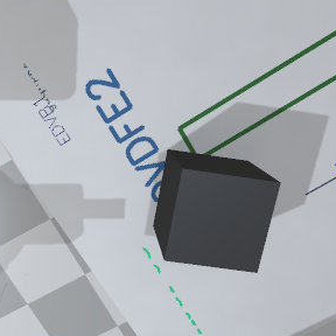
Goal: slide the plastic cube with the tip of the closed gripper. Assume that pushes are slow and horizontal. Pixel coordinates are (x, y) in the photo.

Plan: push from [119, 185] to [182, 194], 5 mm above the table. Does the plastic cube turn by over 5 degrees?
No
